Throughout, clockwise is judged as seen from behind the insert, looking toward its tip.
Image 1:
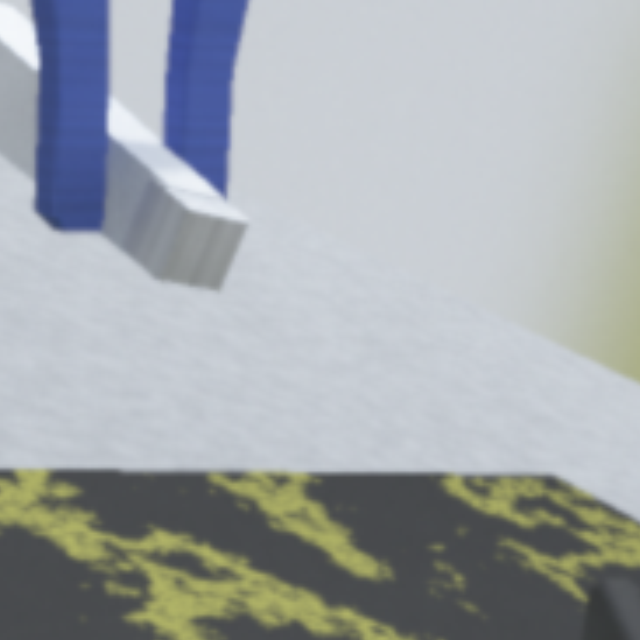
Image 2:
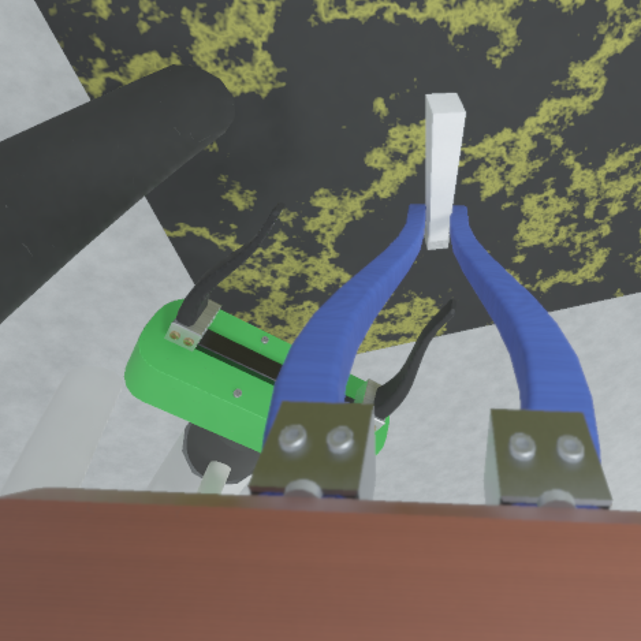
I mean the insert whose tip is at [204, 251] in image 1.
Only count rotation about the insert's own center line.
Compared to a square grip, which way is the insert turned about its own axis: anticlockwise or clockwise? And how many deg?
Anticlockwise, 12°

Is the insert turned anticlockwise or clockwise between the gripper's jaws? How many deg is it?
Anticlockwise, 12°

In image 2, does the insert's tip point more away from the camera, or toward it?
Away

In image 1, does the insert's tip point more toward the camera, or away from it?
Toward
